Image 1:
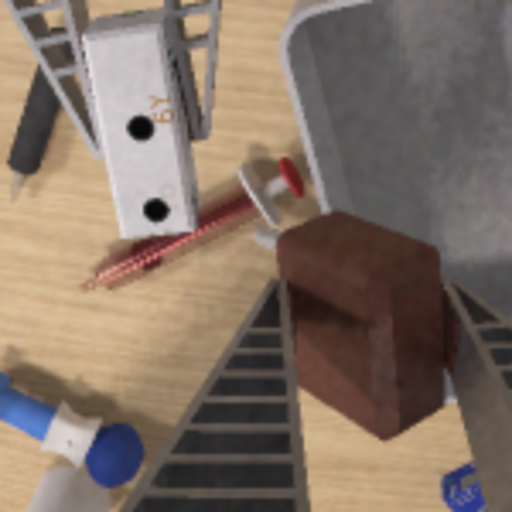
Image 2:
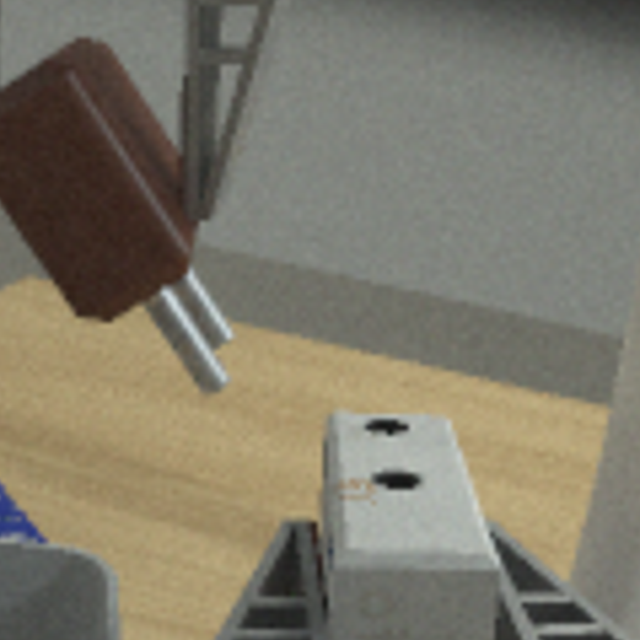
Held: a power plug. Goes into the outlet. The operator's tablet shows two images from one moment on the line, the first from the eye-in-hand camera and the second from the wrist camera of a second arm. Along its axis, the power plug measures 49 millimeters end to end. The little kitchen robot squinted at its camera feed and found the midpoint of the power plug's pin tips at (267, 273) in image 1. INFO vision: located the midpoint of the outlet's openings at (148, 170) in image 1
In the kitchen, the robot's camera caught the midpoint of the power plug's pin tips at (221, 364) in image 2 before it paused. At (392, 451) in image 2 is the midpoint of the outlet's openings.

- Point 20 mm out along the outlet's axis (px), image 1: (137, 210)
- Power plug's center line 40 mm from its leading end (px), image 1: (388, 336)
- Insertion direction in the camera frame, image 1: [0.01, -0.38, 0.92]
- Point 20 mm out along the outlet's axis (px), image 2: (401, 290)
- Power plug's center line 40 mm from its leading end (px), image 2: (61, 124)
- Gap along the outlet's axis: 3 mm
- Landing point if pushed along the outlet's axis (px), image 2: (221, 382)
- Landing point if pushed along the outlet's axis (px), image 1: (266, 267)

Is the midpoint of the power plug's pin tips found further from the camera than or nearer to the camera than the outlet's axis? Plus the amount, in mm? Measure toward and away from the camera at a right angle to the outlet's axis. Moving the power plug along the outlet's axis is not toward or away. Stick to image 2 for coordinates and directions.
Further, 26 mm

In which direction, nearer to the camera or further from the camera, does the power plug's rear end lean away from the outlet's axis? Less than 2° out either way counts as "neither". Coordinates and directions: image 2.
Nearer

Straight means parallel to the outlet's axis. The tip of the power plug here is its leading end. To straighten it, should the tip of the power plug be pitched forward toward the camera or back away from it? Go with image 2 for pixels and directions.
The tip should be pitched forward toward the camera.

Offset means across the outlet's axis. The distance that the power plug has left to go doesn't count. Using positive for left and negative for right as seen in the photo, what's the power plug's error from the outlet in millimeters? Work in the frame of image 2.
+23 mm

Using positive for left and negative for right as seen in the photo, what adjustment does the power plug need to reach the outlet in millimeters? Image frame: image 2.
-23 mm

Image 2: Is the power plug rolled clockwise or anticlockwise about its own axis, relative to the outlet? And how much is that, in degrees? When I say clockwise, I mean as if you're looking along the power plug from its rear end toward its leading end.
Clockwise, 0.1°

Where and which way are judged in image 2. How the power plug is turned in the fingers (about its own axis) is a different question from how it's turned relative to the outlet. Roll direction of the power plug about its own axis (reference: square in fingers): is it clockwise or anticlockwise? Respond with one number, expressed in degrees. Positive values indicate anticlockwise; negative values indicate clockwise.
9.8

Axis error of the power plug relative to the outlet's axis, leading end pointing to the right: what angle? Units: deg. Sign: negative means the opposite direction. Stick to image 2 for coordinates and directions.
33.3

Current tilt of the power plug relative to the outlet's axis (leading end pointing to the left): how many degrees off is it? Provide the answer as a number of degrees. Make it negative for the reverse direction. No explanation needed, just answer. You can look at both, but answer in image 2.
-33.3
